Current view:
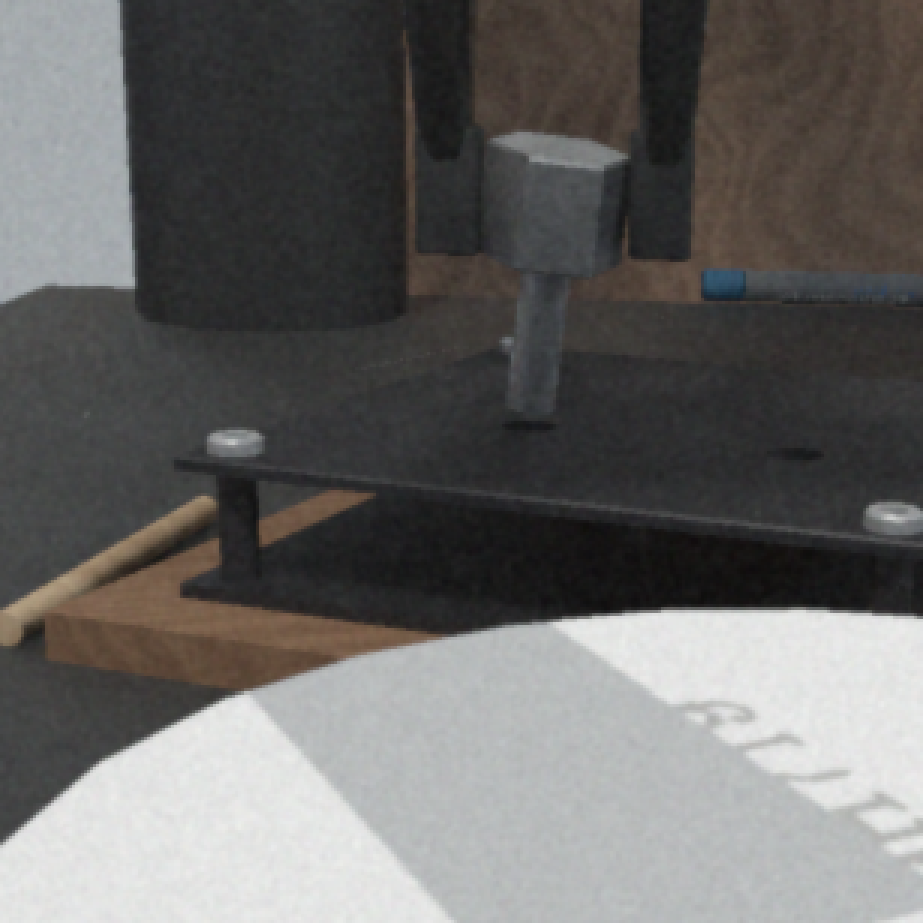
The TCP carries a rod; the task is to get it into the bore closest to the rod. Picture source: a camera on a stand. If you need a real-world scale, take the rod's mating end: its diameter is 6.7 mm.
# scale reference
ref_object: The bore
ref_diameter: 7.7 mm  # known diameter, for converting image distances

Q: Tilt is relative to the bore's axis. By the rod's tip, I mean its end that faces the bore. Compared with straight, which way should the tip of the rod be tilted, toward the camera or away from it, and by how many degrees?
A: Toward the camera, 8°
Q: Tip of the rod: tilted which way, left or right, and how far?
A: 6° to the left
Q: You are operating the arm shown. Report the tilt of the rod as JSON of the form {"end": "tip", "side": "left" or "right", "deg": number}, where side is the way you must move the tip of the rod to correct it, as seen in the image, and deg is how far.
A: {"end": "tip", "side": "right", "deg": 6}
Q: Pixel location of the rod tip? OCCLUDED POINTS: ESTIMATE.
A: [529, 405]
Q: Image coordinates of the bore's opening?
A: [529, 426]
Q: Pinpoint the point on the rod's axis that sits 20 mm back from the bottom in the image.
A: [547, 266]
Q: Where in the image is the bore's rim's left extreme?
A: [502, 425]
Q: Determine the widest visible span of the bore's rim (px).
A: 55
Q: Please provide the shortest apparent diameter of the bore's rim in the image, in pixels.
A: 12
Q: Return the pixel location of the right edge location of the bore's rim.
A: [557, 426]
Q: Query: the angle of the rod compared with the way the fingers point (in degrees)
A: 10
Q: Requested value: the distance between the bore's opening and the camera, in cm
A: 25.0 cm
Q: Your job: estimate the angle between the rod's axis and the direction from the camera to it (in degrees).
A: 71
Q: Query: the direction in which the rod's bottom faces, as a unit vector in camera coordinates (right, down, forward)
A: [-0.16, 0.91, 0.38]
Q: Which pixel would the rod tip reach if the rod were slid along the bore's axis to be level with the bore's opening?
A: [529, 425]
